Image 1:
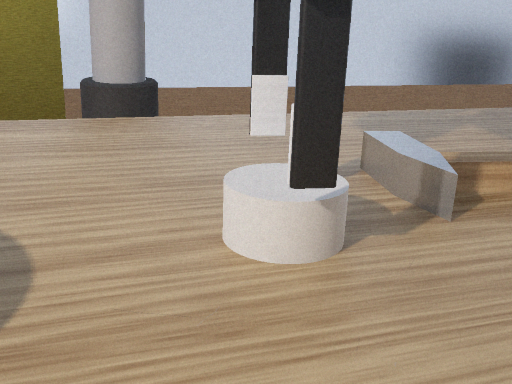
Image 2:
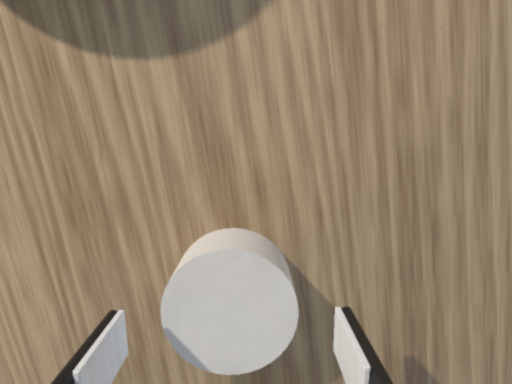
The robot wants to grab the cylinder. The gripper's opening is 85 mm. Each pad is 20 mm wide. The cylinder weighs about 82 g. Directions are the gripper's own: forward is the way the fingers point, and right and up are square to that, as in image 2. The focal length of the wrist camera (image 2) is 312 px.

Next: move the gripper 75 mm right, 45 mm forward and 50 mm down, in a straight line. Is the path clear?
No.
